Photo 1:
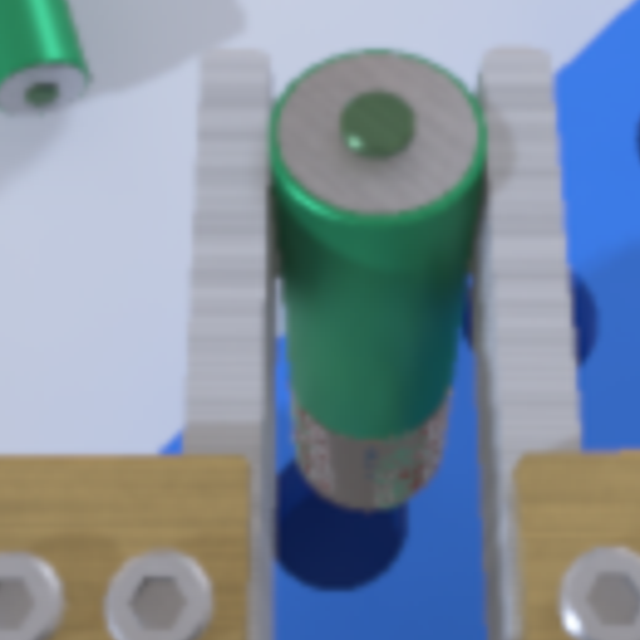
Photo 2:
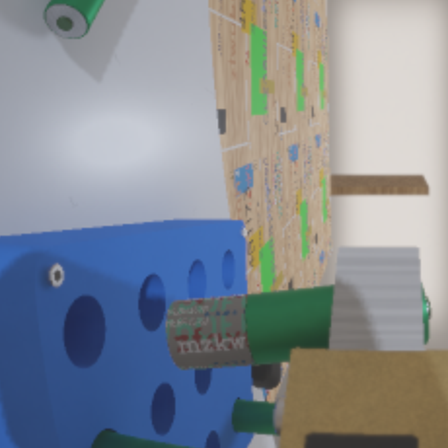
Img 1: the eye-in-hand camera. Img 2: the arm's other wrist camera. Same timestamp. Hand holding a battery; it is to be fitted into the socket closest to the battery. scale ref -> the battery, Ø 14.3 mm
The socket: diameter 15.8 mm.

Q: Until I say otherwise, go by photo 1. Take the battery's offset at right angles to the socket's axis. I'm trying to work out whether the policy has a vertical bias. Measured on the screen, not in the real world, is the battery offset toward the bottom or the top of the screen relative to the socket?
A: Top

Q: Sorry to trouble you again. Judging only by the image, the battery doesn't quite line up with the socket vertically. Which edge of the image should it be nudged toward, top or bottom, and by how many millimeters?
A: Bottom, 3.6 mm

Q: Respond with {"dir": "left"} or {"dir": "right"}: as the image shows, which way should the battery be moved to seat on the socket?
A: {"dir": "left"}

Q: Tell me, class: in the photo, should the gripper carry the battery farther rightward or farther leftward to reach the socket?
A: It should carry it farther leftward.

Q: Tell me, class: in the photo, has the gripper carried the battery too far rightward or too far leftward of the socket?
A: It has carried it too far rightward.

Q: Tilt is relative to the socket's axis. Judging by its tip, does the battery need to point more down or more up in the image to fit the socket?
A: up
